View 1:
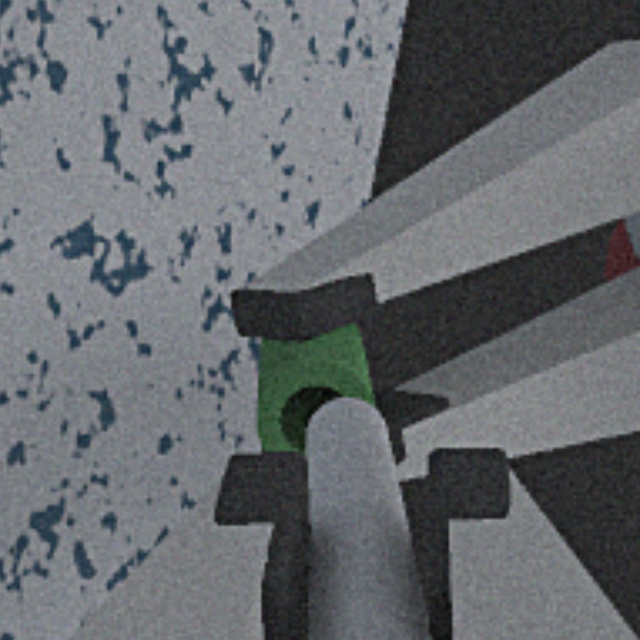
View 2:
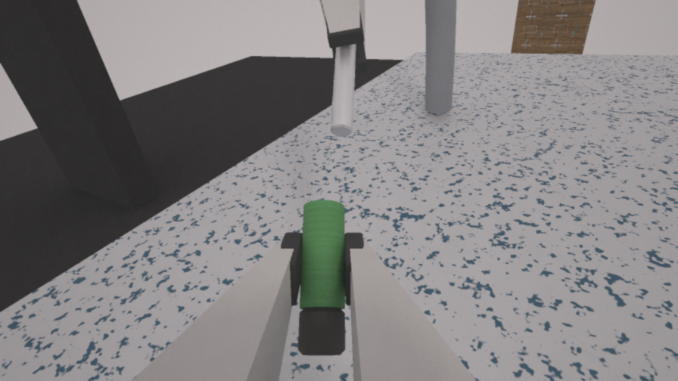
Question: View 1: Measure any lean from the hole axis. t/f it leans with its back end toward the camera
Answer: true
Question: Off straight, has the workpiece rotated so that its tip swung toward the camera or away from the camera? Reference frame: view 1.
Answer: Away from the camera
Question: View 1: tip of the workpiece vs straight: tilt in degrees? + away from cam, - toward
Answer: +2.9°
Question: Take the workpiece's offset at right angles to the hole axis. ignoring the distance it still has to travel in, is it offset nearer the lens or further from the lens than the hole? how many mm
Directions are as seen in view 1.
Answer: nearer the lens, 7.2 mm
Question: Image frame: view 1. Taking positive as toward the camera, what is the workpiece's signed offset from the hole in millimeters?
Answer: +7.2 mm
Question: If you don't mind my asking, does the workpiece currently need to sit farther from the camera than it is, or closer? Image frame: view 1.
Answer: farther
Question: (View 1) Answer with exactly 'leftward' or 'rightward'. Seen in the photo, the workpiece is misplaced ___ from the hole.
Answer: rightward
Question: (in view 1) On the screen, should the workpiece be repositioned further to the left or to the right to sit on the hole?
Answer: It should be repositioned further to the left.
